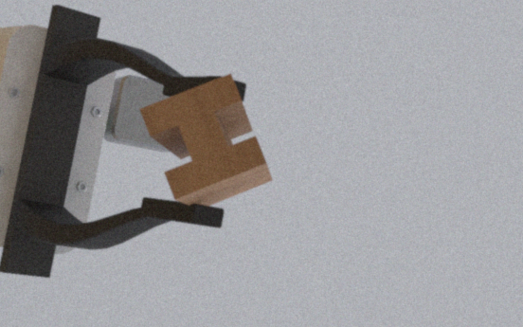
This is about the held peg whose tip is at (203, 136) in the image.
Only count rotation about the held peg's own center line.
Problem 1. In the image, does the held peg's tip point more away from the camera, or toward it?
Toward
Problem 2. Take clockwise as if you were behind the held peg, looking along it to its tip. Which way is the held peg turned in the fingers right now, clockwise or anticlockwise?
Clockwise
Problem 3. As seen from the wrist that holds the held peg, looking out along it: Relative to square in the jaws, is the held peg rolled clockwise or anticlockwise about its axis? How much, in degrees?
Clockwise, 31.3°
